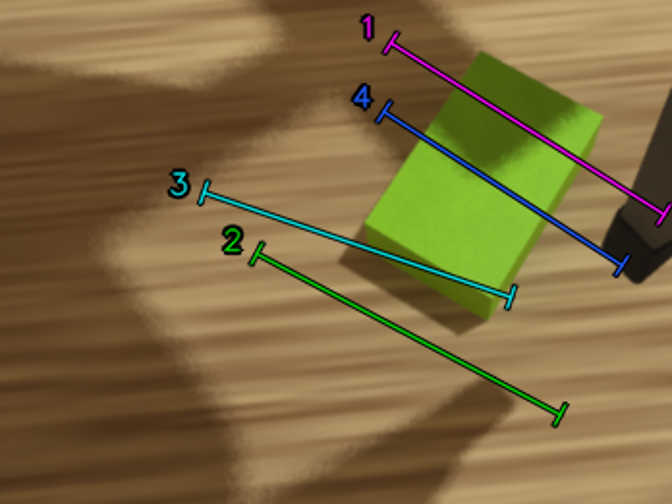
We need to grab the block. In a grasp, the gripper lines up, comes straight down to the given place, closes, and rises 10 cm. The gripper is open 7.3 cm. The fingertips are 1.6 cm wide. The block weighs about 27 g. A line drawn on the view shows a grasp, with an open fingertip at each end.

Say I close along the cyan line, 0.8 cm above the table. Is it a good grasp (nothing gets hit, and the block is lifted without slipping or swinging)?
No
